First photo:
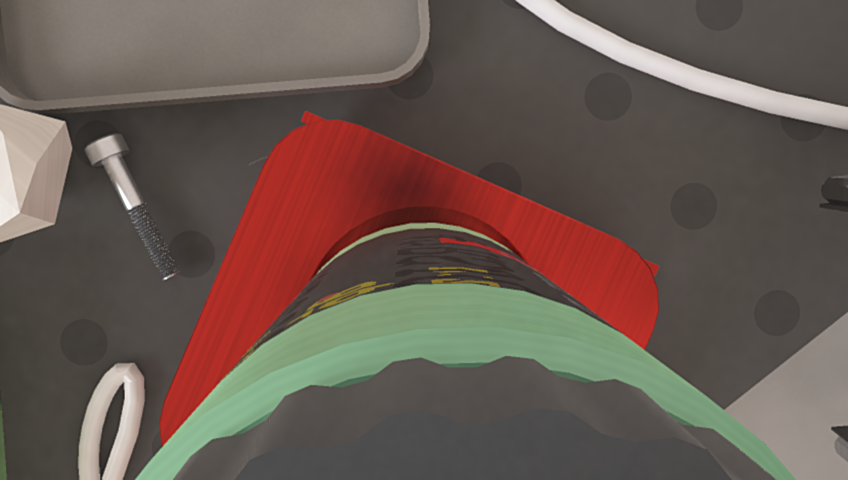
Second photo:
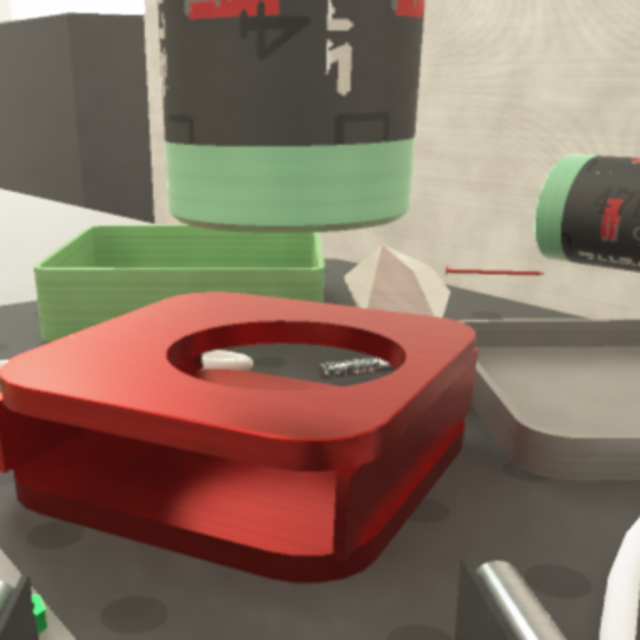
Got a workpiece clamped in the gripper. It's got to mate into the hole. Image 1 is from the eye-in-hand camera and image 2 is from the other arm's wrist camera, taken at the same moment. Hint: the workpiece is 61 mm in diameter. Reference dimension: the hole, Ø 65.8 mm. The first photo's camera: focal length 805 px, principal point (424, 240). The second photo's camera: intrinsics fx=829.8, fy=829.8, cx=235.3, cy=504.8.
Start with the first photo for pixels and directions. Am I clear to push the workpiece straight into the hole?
Yes. It's lined up and straight, so guide it straight in.
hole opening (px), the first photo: (423, 330)
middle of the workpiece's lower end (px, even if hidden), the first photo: (425, 360)
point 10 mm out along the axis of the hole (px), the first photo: (424, 338)
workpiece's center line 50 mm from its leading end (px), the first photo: (433, 434)
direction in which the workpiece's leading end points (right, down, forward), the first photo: [-0.02, -0.08, 1.00]
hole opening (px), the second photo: (285, 351)
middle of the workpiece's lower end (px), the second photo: (287, 215)
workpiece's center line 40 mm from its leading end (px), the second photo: (289, 35)
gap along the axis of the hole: 35.6 mm
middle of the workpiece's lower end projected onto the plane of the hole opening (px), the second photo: (285, 350)
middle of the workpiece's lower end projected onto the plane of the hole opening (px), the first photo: (422, 330)
